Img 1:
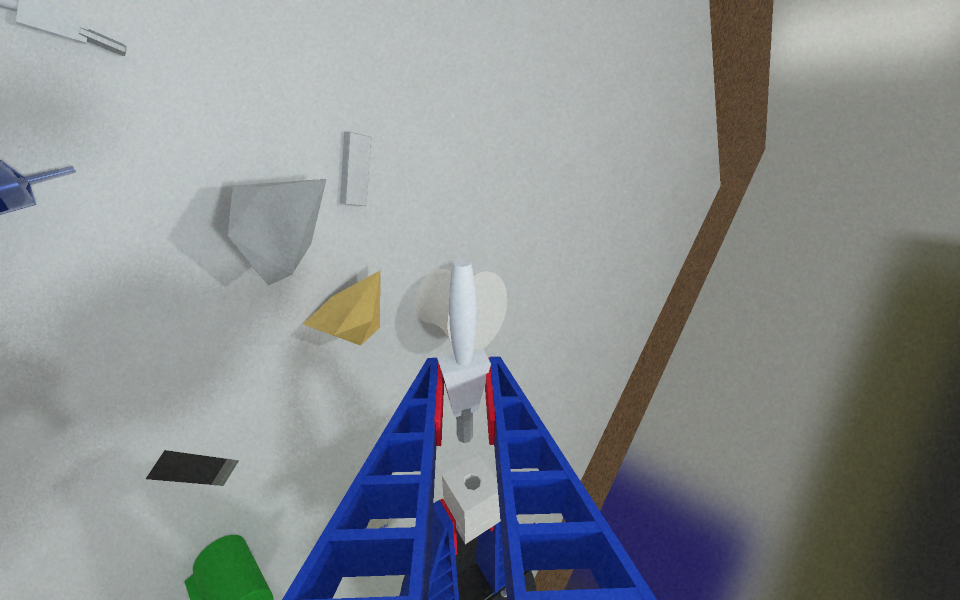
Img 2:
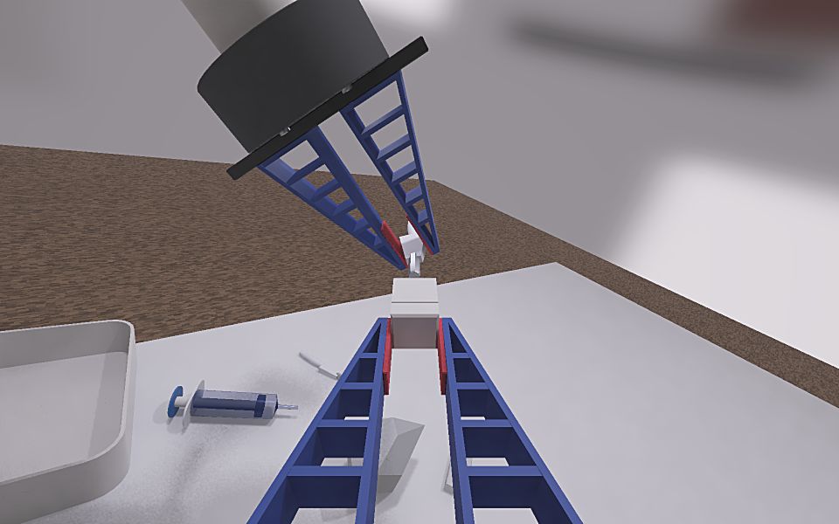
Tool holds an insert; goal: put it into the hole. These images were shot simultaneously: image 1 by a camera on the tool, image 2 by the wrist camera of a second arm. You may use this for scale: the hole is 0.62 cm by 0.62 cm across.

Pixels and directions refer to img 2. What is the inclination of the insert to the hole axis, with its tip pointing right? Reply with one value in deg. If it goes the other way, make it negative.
0.0

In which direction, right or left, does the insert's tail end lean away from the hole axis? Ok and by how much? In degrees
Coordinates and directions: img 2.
0.0°

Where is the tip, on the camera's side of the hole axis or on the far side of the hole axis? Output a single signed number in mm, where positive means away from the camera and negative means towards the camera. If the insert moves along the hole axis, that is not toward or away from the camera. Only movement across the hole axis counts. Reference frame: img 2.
4.8

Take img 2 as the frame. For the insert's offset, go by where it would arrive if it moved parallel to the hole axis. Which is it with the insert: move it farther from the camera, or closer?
Move it closer to the camera, 4.8 mm.
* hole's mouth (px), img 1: (472, 481)
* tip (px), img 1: (464, 437)
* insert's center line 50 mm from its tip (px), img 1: (463, 331)
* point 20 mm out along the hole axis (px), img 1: (472, 449)
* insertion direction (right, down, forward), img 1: [0.00, 0.84, 0.54]
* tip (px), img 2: (414, 275)
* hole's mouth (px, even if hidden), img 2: (414, 295)
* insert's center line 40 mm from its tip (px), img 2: (414, 238)
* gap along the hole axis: 21.9 mm
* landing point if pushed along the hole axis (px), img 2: (414, 303)
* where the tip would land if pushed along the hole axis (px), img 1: (465, 472)
